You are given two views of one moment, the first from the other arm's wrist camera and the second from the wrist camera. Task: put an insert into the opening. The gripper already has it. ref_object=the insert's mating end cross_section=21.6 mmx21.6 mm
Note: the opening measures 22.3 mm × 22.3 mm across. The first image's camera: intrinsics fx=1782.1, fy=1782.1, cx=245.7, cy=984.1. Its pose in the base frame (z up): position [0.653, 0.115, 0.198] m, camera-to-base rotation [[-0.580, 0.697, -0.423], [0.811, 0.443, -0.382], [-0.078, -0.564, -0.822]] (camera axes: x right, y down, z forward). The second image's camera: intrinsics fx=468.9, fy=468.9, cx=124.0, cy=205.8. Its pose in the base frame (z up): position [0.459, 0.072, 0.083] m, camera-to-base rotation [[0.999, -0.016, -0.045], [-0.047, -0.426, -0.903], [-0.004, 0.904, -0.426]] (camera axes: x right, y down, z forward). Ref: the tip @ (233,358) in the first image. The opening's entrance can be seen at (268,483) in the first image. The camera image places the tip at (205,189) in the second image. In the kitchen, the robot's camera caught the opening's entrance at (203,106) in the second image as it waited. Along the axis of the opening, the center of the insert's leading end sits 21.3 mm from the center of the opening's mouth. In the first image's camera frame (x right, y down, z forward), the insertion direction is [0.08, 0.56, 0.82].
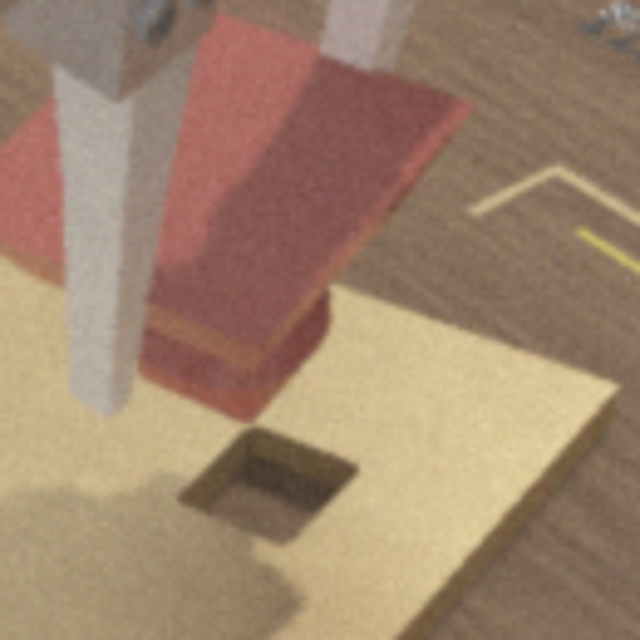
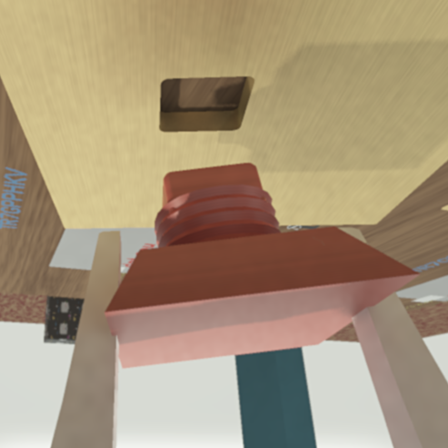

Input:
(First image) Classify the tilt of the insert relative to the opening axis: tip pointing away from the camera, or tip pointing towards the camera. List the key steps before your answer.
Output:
If it were straight, the insert would be seen about 54° from end-on
It's seen about 47° from end-on
Its back end leans 54 - 47 = 7° towards the camera, so its tip points away from the camera
Answer: Away

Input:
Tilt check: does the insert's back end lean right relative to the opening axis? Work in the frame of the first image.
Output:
No

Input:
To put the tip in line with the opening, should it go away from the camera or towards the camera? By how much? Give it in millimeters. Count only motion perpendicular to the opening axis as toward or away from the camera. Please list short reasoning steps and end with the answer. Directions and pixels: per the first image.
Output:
The first image: tip at (233,358), opening at (268,483)
The second image: tip at (205,189), opening at (203,106)
Let g be the gap along the axis, d the offset away from the first image's camera, and s the offset to the right in the first image
s ≈ -3.7 mm
In the first image it looks 18.7 mm out along the axis: 0.77 g + 0.64 d + 0.01 s = 18.7
In the second image it looks -1.3 mm across the axis (right is positive): -0.87 d - 0.5 s = -1.3
Solving: g = 21.3 mm, d = 3.6 mm
Answer: 3.6 mm towards

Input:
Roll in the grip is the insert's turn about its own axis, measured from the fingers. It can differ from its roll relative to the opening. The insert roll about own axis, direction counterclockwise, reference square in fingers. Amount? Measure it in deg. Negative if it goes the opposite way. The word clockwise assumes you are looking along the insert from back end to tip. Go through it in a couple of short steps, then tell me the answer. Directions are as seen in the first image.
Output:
Across its tip, its midline runs from (179,335) to (288,382)
Square in the fingers, that would run from (179,335) to (288,383)
So it's rolled about 0°
Answer: 0

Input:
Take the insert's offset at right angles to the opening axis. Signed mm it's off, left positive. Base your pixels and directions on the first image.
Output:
3.7 mm

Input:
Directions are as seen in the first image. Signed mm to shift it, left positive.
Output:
-3.7 mm

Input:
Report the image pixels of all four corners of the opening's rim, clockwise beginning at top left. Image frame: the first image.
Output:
(171,500), (252,421), (365,466), (285,549)

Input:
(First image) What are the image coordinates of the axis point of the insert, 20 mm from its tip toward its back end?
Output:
(218,250)

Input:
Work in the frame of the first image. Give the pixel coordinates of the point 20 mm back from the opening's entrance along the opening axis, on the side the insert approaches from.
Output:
(259,378)

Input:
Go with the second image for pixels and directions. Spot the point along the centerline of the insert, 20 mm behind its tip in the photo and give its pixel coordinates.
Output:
(221,265)

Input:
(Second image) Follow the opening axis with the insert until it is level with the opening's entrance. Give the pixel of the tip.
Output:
(199,118)

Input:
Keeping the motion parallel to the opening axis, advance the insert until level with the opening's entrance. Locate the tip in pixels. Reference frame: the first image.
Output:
(244,470)
